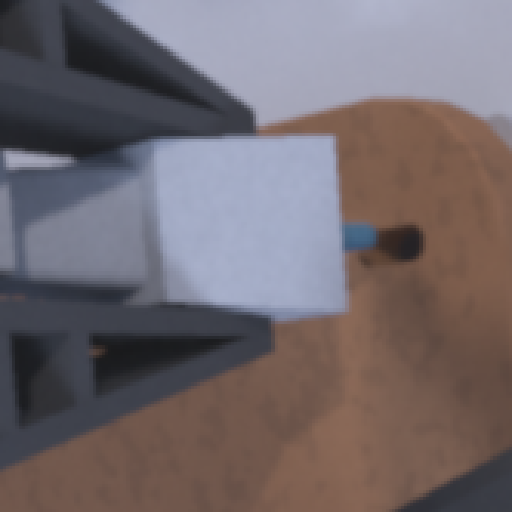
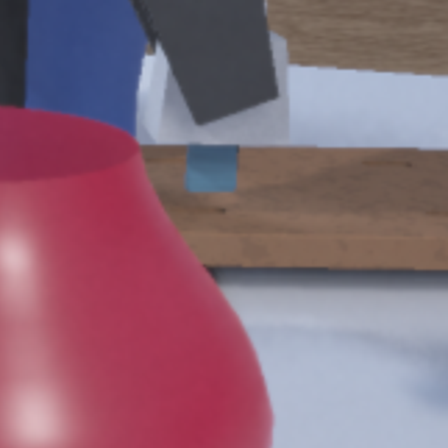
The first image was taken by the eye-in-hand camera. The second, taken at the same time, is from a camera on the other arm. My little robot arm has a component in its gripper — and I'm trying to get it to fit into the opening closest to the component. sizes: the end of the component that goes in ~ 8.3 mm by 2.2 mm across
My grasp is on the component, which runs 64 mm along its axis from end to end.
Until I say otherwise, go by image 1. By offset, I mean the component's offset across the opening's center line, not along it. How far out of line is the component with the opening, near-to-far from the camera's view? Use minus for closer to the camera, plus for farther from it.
+2 mm
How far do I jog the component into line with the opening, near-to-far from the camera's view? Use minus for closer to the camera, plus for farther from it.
-2 mm
